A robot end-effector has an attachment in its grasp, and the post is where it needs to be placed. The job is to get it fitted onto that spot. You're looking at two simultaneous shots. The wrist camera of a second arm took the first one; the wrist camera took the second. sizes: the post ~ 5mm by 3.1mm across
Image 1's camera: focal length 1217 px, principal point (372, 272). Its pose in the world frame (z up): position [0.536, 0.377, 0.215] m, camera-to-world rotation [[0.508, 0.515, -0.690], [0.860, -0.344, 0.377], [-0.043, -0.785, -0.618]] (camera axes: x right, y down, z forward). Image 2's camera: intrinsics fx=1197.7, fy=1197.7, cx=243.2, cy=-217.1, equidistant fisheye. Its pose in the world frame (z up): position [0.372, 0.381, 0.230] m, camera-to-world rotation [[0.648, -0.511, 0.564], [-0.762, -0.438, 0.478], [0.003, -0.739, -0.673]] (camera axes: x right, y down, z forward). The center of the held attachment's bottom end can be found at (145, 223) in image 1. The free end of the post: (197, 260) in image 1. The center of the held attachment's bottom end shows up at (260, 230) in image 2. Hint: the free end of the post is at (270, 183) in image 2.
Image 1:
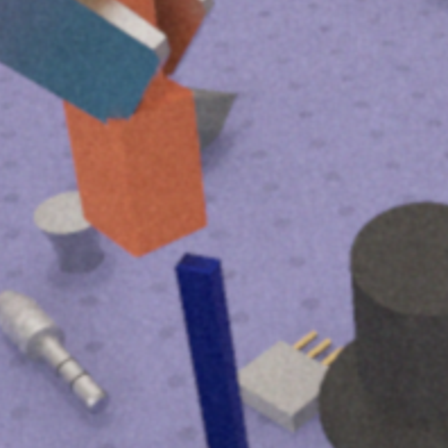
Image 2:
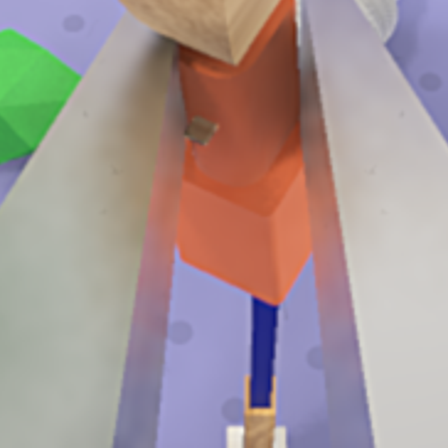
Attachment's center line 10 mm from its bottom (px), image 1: (135, 153)
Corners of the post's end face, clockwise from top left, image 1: (184, 249), (220, 256), (209, 271), (173, 264)
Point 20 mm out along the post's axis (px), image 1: (174, 122)
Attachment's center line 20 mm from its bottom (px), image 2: (247, 121)
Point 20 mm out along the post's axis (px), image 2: (274, 74)
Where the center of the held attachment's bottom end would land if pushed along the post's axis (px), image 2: (260, 246)
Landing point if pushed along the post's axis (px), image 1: (150, 246)
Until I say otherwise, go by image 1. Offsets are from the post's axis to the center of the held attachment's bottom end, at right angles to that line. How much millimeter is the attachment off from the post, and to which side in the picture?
5.5 mm to the left
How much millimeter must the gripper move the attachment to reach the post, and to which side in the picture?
5.5 mm to the right
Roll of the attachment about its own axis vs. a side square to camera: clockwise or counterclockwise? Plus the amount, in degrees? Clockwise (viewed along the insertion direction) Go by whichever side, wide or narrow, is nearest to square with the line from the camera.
29 deg counterclockwise
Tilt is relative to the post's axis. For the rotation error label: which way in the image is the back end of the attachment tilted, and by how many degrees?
Right, 2°
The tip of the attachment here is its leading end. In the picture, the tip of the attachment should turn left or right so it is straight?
right
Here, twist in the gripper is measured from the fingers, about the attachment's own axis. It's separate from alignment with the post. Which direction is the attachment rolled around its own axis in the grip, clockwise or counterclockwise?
Clockwise
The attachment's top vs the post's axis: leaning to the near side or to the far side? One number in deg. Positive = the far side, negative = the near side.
+3
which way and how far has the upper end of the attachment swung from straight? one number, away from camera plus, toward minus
+3°
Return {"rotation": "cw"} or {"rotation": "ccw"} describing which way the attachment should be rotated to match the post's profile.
{"rotation": "ccw"}
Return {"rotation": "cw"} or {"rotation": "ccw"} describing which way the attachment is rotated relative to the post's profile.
{"rotation": "cw"}
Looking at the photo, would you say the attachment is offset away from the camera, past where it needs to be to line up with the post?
Yes
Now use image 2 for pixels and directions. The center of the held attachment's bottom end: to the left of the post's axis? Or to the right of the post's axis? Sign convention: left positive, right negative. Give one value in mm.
+0.7
